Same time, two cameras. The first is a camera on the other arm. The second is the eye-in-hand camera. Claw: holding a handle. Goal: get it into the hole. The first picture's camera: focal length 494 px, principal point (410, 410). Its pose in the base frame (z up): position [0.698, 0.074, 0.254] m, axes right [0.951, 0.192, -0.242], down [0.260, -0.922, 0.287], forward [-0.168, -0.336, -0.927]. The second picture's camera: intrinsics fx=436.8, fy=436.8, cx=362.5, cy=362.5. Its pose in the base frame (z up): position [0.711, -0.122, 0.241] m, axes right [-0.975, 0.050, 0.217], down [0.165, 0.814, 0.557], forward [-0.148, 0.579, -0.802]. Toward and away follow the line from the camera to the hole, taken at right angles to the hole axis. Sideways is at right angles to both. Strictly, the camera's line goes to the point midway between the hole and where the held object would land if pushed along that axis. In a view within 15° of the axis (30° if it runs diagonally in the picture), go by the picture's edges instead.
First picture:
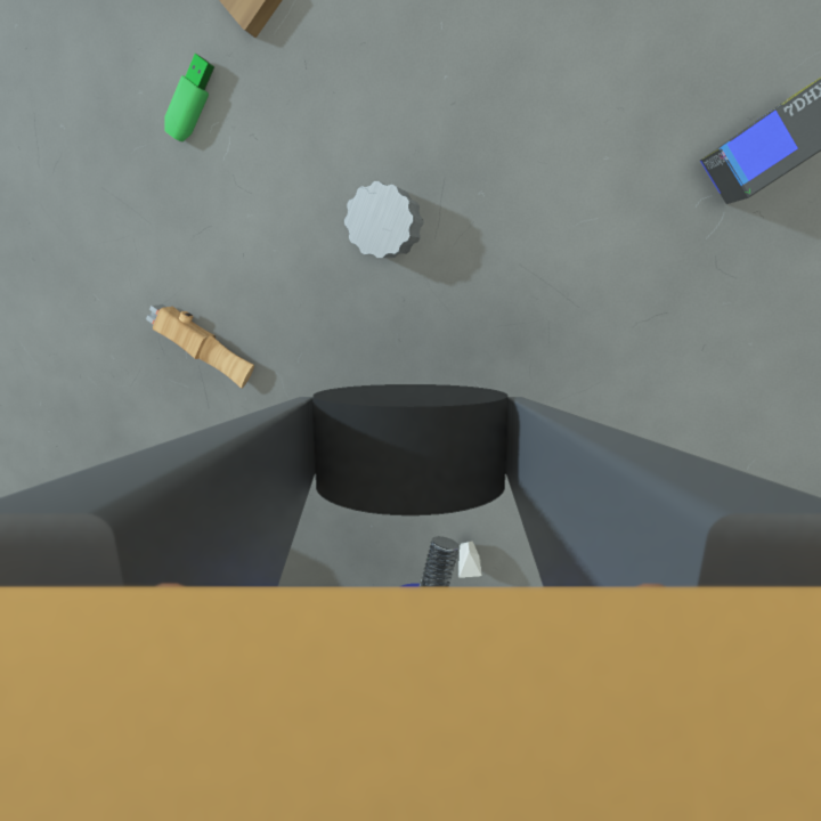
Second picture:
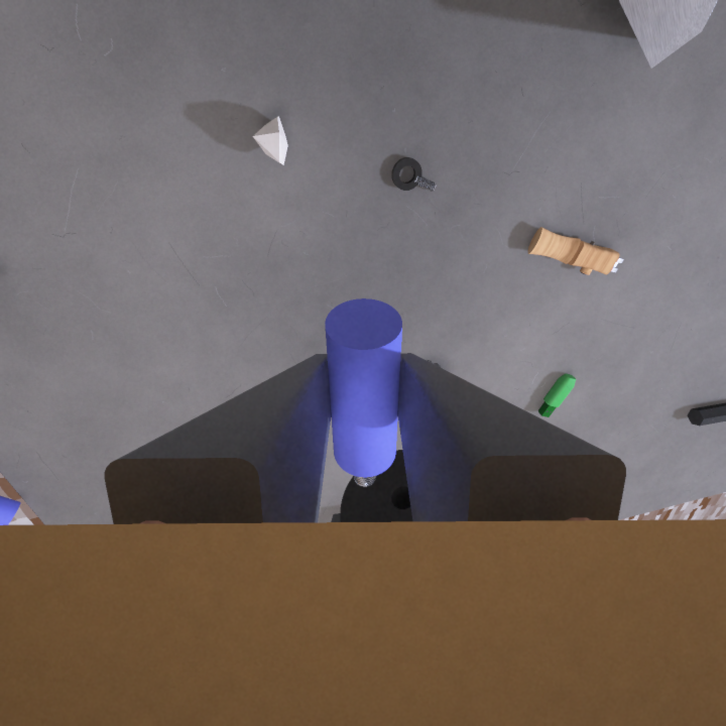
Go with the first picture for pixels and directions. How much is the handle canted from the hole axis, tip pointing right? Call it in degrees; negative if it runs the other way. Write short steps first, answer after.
Tip at (445, 542)
10 mm back along its center line: (436, 576)
If it were straight, that would be at (445, 577)
The difference has a component of 8.8 px left
At about 3.73 px/mm, that's 8.8 / 3.73 = 2.4 mm
Its tail end leans asin(2.4 / 10) = 14° that way, so its tip points right
=> 14
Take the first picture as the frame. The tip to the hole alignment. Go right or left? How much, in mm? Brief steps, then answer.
Tip at (445, 542), hole at (406, 479)
Gap along the axis ≈ 17.4 mm
Pushed straight in, it lands at (446, 478)
Its miss has a component of 39.8 px right
Scale that way ≈ 3.86 px/mm
Offset = 39.8 / 3.86 = 10.3 mm
=> 10.3 mm left
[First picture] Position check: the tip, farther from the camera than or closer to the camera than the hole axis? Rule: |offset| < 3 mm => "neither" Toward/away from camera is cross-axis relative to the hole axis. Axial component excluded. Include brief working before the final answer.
The first picture: tip at (445, 542), hole at (406, 479)
The second picture: tip at (365, 477), hole at (402, 496)
Let g be the gap along the axis, d the offset away from the first picture's camera, and s the offset to the right in the first picture
s ≈ 10.3 mm
In the first picture it looks 16.6 mm out along the axis: 0.96 g - 0.28 d + 0.01 s = 16.6
In the second picture it looks 10.9 mm out along the axis: 0.46 g + 0.86 d + 0.21 s = 10.9
Solving: g = 17.4 mm, d = 0.8 mm
=> neither
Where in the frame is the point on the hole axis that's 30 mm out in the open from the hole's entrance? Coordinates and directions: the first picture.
(406, 587)
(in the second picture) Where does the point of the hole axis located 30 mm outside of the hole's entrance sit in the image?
(386, 455)
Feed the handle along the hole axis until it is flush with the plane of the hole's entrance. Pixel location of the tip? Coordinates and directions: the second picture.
(376, 498)
